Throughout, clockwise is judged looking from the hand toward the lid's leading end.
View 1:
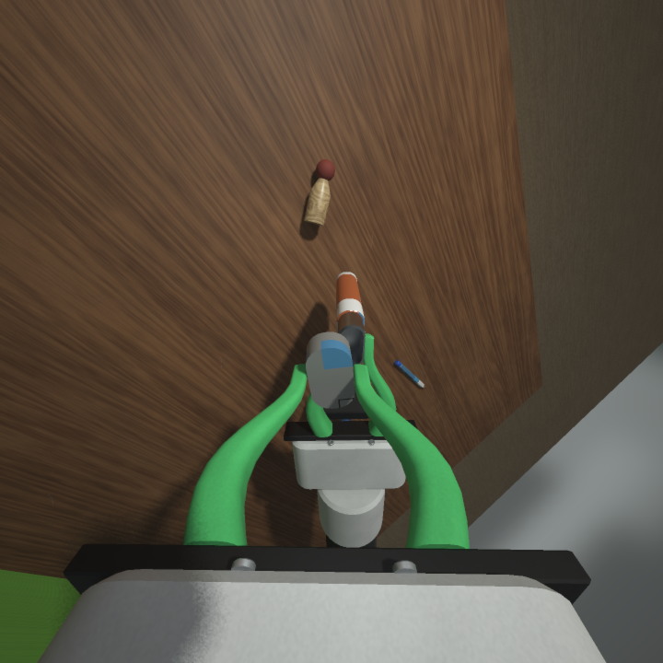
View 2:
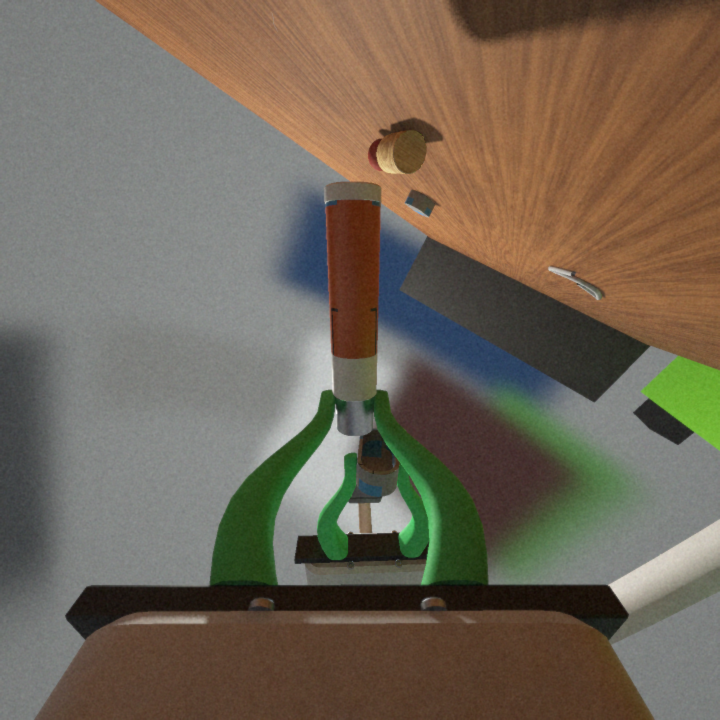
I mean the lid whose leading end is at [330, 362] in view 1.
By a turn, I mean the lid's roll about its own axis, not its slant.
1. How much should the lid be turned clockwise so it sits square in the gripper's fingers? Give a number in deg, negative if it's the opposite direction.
5.9
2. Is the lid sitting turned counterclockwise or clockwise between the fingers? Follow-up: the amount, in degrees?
5.9 degrees counterclockwise
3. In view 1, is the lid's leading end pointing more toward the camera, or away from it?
Away
